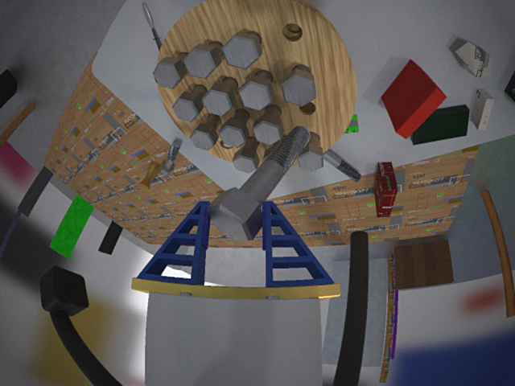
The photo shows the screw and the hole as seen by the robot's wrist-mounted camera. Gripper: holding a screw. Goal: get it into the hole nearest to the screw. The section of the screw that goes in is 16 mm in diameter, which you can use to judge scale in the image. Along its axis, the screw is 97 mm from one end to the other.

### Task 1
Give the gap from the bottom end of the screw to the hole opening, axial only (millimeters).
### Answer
54 mm
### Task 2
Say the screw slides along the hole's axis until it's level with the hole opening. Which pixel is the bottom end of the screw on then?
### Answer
(304, 100)
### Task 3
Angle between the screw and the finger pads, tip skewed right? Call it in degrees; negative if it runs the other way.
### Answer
31
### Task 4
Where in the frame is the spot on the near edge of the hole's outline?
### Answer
(307, 101)
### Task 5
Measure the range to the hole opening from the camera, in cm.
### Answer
22.2 cm
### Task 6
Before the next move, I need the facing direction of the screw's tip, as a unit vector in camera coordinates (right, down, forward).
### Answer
[0.51, -0.64, 0.57]
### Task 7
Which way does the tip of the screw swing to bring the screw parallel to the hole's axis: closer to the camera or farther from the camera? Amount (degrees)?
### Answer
Closer, 8°
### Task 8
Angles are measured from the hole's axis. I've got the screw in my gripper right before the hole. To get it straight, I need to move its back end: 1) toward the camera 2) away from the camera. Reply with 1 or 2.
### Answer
2
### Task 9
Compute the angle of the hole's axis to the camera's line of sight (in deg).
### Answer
32°
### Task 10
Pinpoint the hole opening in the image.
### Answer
(307, 108)
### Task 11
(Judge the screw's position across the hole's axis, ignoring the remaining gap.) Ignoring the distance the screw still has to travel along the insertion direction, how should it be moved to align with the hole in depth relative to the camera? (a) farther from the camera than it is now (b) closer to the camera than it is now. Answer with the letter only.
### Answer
a
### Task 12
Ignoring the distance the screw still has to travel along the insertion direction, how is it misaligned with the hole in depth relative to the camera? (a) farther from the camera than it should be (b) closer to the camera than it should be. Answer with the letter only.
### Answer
b
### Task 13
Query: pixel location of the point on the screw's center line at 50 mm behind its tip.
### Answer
(271, 171)
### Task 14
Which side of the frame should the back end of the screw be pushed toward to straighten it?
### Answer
Right
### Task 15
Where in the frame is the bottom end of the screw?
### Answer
(301, 134)
